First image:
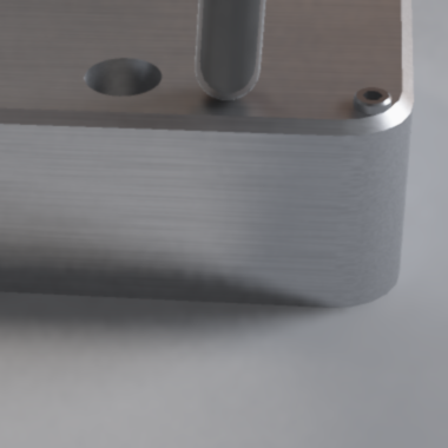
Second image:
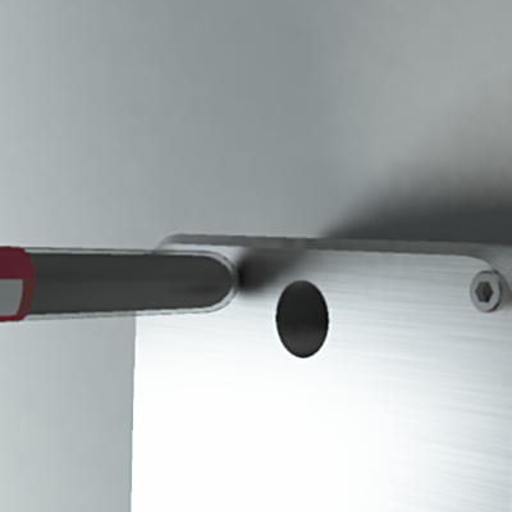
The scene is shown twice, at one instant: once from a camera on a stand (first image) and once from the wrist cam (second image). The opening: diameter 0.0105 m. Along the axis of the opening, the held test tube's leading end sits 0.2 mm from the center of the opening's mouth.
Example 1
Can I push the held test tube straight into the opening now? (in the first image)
No. Swing the held test tube's tail end 2 degrees left, pivoting on its leading end. Shift the held test tube 13.7 mm left and 5.5 mm away from the camera. Then slide it straight in.
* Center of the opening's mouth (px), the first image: (123, 76)
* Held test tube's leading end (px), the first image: (225, 95)
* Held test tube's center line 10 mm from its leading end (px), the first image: (230, 28)
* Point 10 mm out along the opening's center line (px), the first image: (122, 10)
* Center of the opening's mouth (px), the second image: (301, 319)
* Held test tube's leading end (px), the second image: (232, 281)
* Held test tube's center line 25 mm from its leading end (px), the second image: (39, 283)
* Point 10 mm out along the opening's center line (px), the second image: (235, 323)
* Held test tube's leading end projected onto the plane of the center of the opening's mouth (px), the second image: (234, 281)
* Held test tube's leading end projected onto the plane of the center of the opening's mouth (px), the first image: (225, 96)
